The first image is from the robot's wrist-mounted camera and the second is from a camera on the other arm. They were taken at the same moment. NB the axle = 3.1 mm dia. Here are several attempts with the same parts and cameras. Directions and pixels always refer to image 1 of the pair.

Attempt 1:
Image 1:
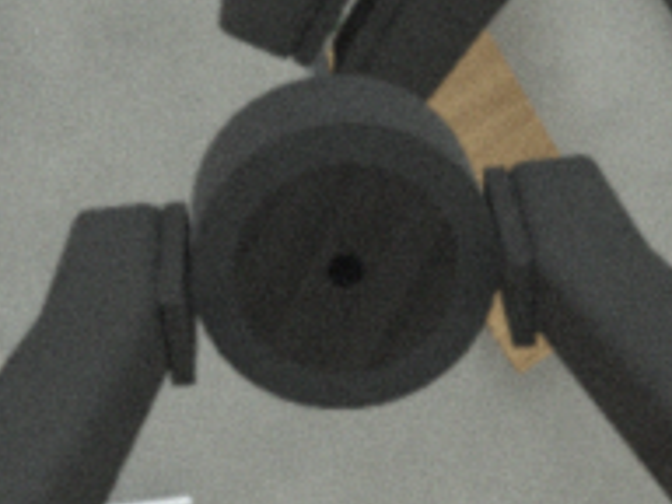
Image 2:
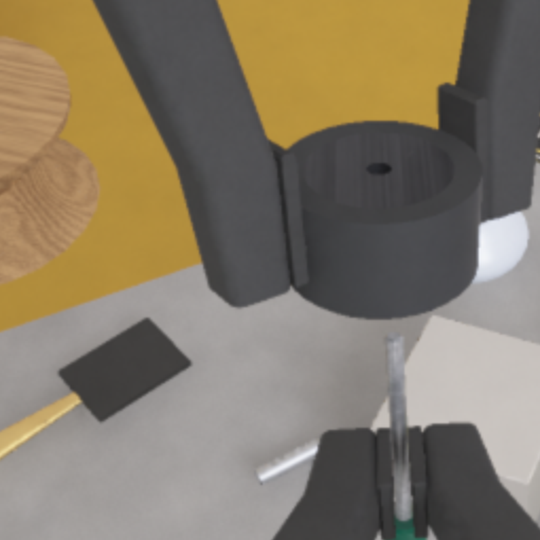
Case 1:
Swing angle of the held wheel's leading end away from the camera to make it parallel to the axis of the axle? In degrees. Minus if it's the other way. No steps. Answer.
-6.7
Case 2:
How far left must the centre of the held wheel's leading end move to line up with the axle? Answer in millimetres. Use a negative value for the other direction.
0.2
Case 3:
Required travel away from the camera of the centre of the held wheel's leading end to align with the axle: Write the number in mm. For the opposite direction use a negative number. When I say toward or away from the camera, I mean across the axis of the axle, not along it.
-2.2
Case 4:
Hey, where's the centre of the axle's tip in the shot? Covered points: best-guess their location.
(325, 142)
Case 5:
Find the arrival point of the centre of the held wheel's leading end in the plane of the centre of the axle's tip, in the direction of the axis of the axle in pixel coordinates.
(328, 160)
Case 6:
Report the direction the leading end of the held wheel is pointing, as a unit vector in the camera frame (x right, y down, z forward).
[-0.08, -0.34, 0.94]
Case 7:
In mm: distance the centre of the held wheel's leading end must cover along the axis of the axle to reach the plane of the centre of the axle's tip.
12.0 mm

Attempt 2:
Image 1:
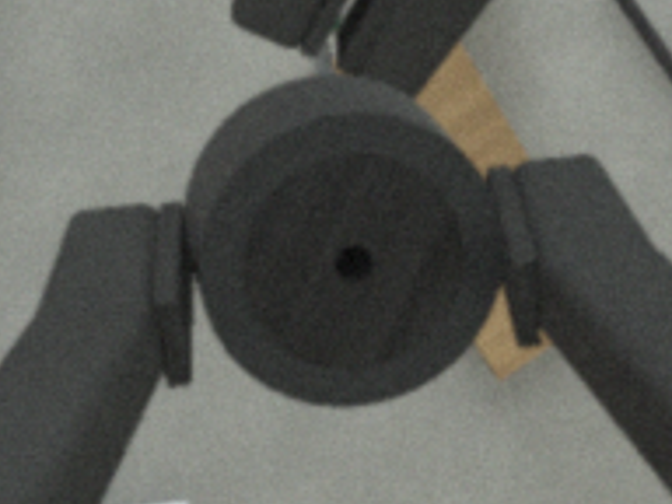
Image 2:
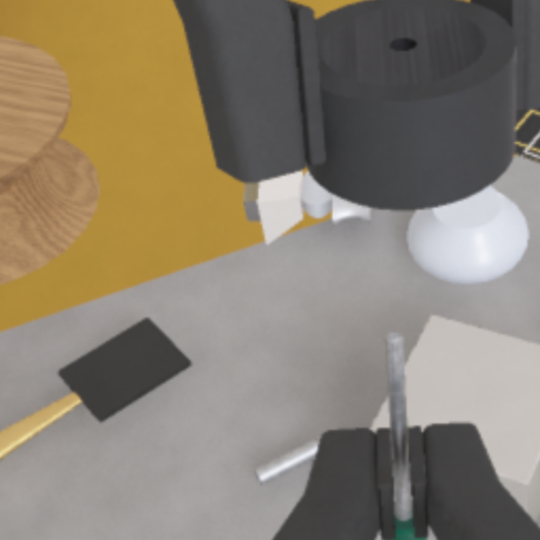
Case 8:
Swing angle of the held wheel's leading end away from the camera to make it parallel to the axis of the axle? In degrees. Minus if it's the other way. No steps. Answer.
-7.2
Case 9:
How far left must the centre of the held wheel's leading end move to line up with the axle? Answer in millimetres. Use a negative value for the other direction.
-2.6
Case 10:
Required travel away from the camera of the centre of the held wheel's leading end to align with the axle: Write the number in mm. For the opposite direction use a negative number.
3.1
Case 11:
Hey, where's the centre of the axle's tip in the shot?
(332, 120)
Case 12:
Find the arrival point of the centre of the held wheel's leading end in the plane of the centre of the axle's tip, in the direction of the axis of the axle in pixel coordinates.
(308, 101)
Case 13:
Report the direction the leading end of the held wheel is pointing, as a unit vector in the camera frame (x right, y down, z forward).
[-0.18, -0.29, 0.94]
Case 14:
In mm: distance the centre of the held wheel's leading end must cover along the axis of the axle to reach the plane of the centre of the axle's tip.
31.4 mm

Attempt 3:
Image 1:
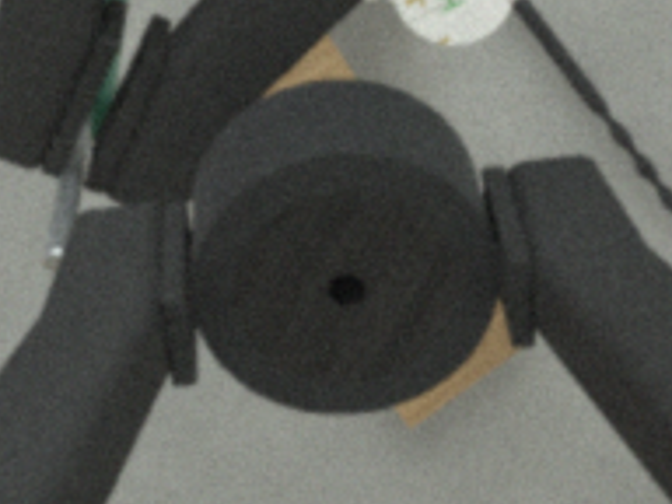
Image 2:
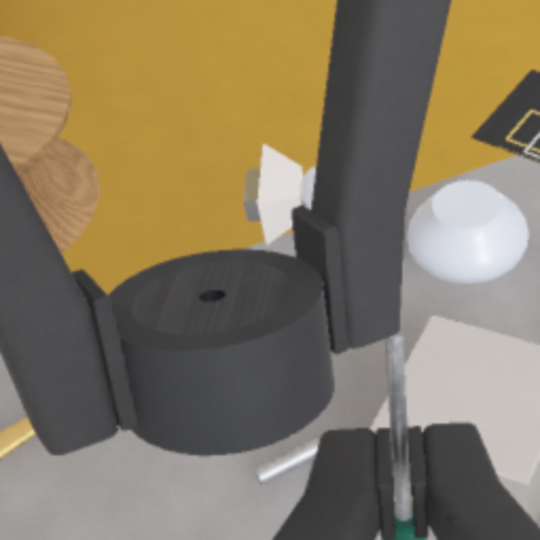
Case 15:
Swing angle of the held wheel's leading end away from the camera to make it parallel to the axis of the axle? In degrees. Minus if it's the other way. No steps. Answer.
2.5
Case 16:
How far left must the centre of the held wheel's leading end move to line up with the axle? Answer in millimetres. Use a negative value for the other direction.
29.9
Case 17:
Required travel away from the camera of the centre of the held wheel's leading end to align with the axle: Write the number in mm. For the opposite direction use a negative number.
9.5
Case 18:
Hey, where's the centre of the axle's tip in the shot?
(57, 262)
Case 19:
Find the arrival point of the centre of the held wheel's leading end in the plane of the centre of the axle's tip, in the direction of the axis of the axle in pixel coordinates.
(334, 194)
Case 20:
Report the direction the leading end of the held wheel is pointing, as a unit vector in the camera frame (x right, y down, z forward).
[-0.07, -0.49, 0.87]
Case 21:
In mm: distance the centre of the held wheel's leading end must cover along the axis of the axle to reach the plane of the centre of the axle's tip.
2.3 mm

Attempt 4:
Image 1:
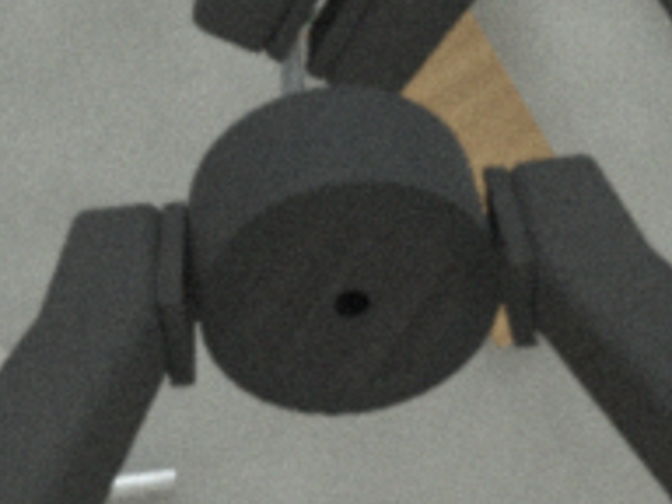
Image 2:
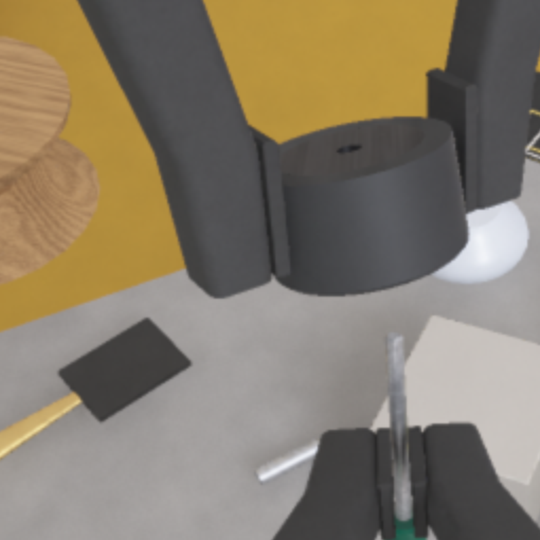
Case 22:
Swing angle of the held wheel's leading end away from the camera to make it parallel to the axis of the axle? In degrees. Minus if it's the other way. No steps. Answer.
9.3
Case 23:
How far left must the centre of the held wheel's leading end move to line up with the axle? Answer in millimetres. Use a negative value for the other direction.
3.2
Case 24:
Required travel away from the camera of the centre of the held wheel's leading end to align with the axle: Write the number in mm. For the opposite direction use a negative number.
0.1
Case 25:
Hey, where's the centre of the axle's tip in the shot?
(296, 139)
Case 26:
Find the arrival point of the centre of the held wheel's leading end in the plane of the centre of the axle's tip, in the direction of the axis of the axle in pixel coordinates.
(323, 135)
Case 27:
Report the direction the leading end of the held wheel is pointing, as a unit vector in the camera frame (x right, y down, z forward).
[-0.14, -0.60, 0.79]
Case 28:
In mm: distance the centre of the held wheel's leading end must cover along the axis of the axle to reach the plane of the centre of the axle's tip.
15.4 mm

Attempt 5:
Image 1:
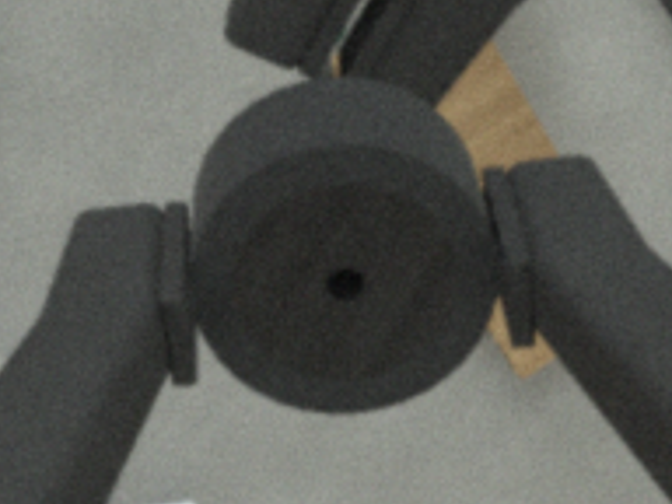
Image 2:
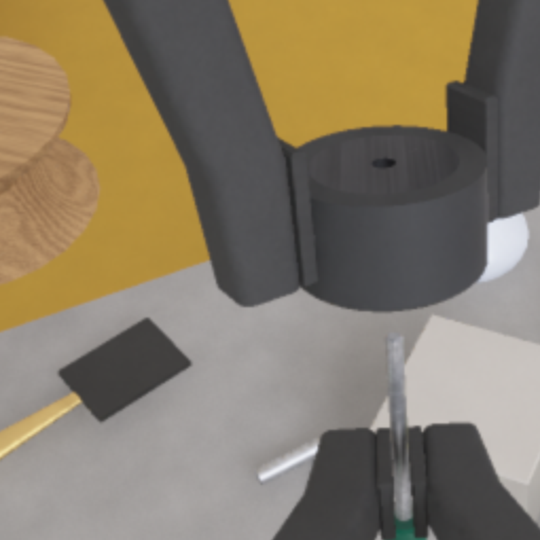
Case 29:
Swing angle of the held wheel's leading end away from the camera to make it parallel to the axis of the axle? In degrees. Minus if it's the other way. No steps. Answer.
0.0
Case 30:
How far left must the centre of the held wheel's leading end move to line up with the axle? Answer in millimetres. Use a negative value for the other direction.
0.0
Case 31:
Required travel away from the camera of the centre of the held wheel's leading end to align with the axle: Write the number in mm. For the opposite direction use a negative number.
0.0
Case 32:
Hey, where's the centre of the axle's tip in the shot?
(330, 153)
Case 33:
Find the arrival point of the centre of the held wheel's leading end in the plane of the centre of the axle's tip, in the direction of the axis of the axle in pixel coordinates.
(330, 153)
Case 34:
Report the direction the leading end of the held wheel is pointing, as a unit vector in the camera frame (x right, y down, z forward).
[-0.06, -0.45, 0.89]
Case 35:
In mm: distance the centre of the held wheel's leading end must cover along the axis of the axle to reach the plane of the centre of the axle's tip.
12.7 mm

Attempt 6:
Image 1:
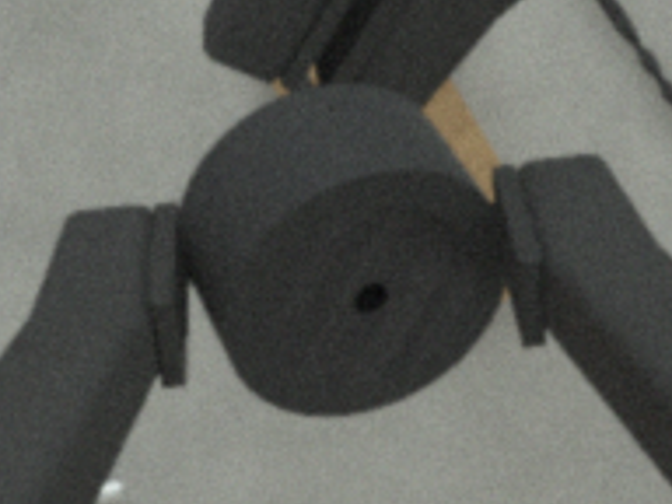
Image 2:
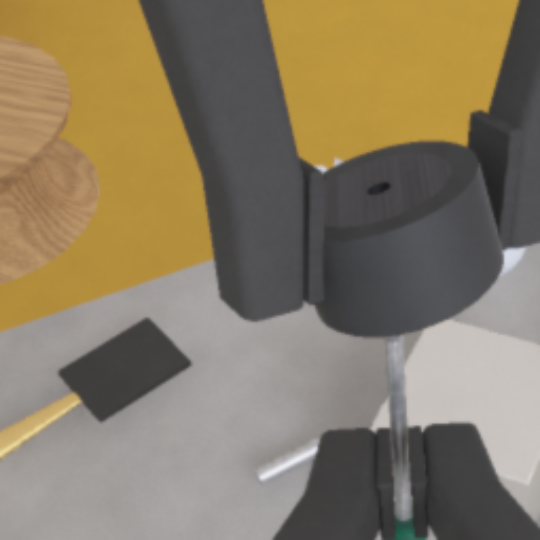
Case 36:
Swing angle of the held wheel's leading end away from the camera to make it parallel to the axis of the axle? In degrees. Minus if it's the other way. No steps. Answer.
8.9
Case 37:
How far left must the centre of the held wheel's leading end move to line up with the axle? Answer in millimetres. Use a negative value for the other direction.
-2.1
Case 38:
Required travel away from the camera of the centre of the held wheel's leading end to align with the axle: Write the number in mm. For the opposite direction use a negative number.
2.3
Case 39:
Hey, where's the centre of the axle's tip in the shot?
(325, 174)
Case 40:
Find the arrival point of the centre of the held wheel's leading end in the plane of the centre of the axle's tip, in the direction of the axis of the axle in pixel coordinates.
(302, 161)
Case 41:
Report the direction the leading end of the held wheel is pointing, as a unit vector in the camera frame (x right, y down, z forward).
[-0.36, -0.55, 0.75]
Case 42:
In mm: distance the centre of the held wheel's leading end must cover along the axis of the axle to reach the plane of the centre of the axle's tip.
9.4 mm
